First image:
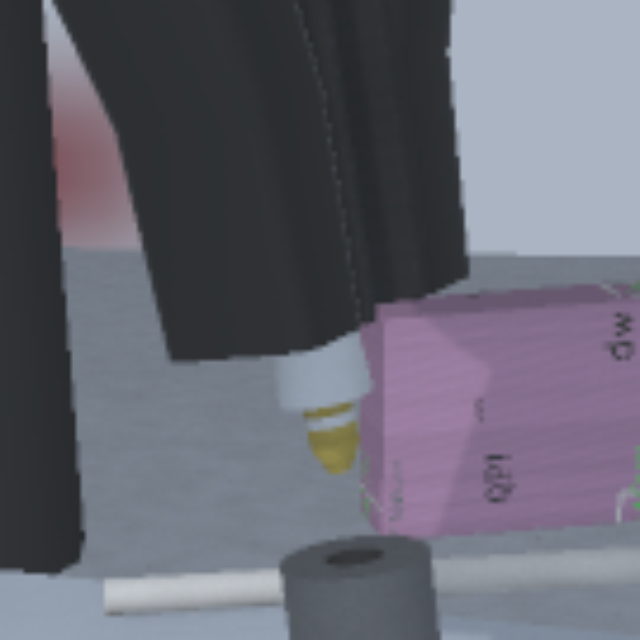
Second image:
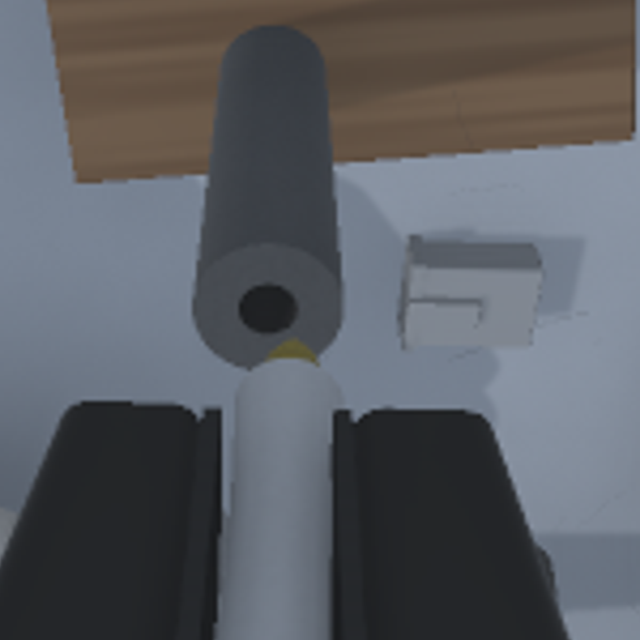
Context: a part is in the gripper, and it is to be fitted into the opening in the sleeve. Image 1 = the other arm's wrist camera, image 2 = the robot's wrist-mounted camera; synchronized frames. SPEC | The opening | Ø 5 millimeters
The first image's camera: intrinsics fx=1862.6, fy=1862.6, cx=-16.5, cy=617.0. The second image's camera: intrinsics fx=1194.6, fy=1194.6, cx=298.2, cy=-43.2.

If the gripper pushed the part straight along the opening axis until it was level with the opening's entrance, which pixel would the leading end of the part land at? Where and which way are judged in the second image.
[292, 294]
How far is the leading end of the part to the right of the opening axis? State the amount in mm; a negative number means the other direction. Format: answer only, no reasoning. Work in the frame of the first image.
-0.3
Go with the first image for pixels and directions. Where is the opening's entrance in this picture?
[354, 556]
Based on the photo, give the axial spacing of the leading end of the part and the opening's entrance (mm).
7.3
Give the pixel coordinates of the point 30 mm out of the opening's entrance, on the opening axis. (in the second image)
[262, 603]
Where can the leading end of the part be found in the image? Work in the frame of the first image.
[340, 470]
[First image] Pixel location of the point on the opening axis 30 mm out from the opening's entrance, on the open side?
[311, 214]
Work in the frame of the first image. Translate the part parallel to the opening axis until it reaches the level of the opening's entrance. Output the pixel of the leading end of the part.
[350, 549]
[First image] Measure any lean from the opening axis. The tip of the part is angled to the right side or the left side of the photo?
It is angled to the right side.
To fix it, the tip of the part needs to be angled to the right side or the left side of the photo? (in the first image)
It needs to be angled to the left side.
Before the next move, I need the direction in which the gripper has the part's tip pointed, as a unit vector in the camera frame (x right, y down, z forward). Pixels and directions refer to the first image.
[0.24, 0.93, 0.29]
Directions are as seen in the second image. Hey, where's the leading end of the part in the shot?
[293, 349]
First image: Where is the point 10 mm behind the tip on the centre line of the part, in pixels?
[319, 360]
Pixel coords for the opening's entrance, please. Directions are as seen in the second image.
[268, 309]
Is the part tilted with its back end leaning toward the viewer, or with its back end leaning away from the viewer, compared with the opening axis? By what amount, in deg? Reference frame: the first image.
1° toward
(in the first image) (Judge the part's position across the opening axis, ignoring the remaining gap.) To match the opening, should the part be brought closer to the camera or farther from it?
Closer
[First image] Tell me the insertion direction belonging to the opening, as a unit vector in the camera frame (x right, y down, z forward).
[0.17, 0.94, 0.28]
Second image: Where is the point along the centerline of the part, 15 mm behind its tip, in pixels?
[283, 483]
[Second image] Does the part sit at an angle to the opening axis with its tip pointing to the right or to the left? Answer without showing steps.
right
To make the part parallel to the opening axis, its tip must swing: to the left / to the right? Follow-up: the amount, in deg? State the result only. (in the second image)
3° left
